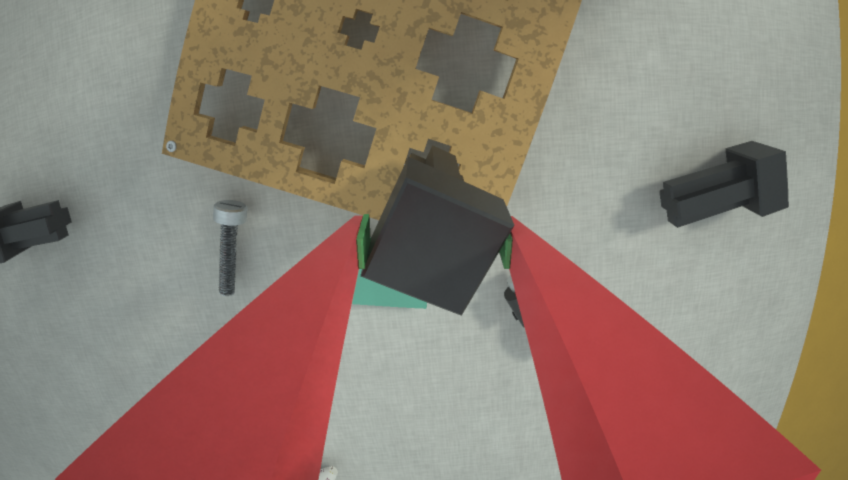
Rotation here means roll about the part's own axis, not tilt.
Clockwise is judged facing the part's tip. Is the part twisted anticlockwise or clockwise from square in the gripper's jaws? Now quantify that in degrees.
25° anticlockwise

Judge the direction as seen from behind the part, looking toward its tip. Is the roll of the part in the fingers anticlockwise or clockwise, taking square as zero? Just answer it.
clockwise

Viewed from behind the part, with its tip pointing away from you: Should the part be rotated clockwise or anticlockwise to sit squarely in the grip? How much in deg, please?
25° anticlockwise

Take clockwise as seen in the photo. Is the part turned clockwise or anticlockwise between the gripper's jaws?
clockwise
